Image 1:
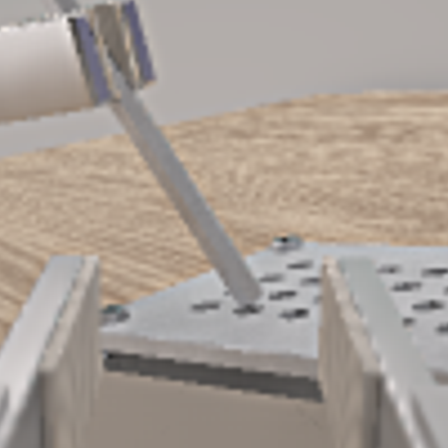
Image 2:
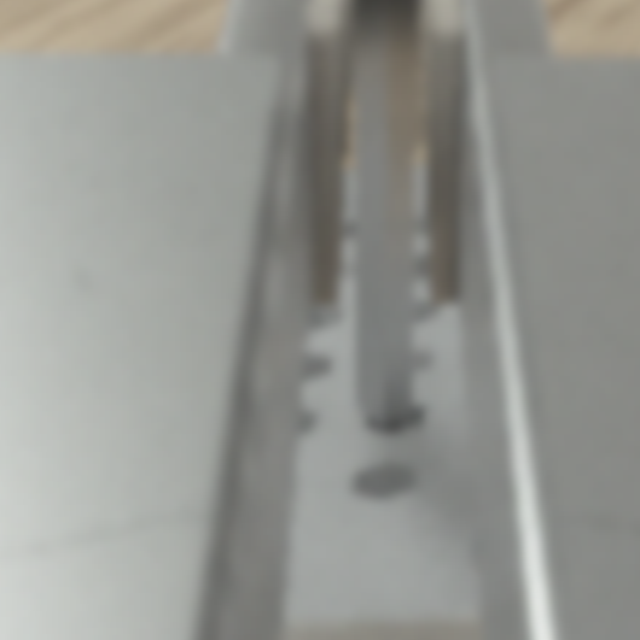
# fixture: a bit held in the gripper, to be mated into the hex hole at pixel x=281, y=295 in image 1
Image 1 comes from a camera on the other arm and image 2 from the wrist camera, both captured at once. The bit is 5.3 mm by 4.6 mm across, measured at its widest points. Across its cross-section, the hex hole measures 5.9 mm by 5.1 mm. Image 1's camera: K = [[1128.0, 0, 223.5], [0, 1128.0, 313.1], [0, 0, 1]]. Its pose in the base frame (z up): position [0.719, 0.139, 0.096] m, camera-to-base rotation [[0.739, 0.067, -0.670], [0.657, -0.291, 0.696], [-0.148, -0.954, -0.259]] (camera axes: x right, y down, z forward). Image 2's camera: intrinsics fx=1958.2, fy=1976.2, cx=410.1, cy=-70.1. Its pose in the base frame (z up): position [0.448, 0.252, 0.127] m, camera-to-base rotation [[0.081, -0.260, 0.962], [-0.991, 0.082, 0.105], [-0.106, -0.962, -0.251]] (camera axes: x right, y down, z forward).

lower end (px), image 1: (254, 302)
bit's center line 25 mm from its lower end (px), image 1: (173, 177)
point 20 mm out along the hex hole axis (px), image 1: (265, 182)
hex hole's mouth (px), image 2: (287, 423)
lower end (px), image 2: (384, 400)
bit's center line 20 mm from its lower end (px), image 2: (385, 242)
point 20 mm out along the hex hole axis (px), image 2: (257, 200)
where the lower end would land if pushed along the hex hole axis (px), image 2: (385, 413)
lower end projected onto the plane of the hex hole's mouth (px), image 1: (255, 309)

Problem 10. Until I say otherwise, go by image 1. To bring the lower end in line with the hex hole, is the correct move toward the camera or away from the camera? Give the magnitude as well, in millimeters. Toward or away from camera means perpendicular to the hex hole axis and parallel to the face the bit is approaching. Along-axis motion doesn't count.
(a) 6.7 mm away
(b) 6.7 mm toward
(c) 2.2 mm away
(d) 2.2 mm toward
a

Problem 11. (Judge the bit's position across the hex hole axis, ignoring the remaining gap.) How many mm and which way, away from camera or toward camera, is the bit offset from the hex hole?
6.7 mm toward the camera.

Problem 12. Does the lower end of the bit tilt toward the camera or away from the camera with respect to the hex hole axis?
toward

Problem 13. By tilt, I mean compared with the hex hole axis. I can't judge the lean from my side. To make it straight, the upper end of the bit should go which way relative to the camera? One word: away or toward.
toward

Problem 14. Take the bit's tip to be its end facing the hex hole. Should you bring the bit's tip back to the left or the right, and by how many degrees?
The left, 25°

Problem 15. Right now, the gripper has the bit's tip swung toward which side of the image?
Right

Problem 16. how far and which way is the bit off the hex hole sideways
4.9 mm left

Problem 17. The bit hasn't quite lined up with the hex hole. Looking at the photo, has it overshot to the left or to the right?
It has overshot to the left.

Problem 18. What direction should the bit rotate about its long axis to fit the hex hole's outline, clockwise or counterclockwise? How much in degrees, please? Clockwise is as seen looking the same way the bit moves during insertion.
Can't tell exactly from this view: somewhere between 8° clockwise and 26° counterclockwise. A closer look or another angle would help.

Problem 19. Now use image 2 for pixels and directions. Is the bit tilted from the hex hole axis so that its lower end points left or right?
left
